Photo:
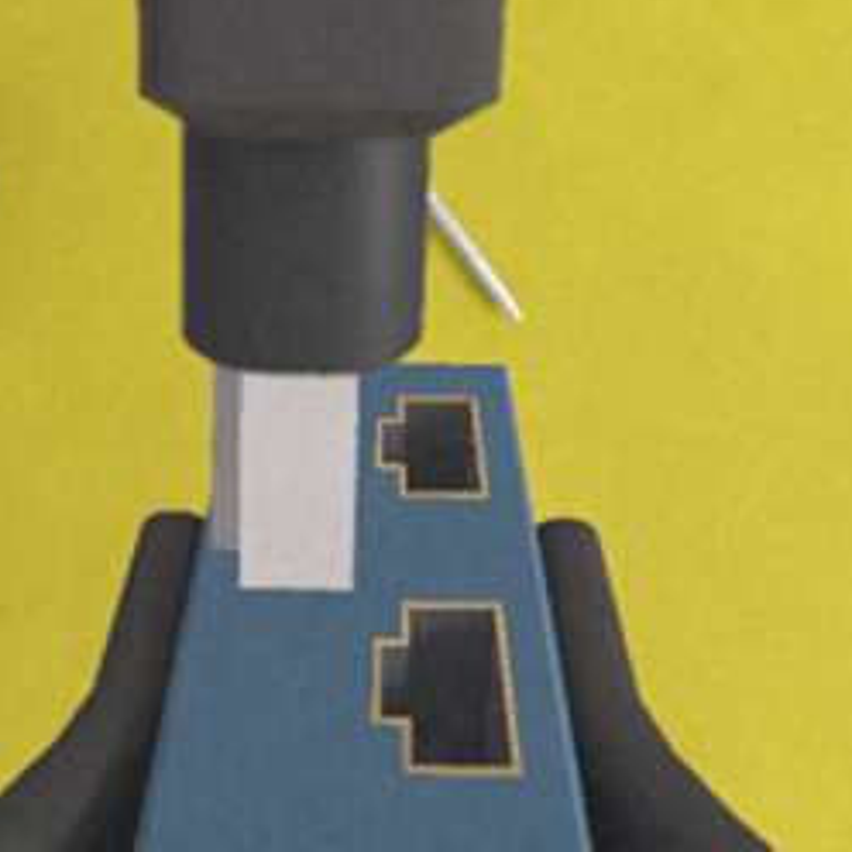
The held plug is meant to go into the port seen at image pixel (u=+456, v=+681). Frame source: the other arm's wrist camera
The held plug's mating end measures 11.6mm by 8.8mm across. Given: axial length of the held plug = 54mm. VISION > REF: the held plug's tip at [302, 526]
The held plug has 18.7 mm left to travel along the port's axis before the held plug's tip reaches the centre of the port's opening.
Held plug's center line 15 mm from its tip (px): [307, 308]
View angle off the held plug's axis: 54°
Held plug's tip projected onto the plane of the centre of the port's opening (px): [304, 725]

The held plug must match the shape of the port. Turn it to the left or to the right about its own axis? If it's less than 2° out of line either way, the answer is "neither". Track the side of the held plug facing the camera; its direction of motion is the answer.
neither

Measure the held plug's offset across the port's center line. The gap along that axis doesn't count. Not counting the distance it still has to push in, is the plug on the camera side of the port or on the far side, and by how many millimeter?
On the camera side, 3.6 mm.

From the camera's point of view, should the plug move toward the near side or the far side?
Toward the far side.

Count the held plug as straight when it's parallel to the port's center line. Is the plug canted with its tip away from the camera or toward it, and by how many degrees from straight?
Tip toward the camera, 12°
